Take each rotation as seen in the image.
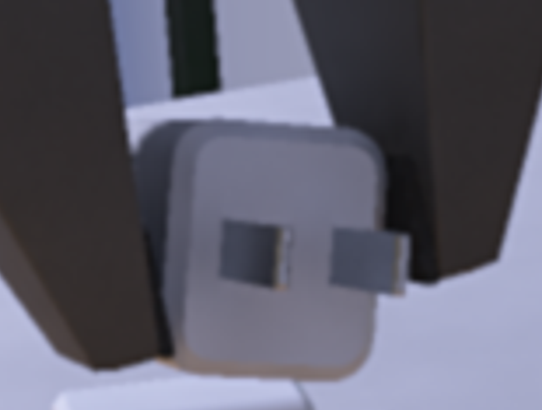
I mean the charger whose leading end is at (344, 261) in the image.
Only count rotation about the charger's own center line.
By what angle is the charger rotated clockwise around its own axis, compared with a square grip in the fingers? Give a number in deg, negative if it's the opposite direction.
18

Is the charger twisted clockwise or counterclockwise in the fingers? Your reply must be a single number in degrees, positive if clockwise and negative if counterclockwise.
18
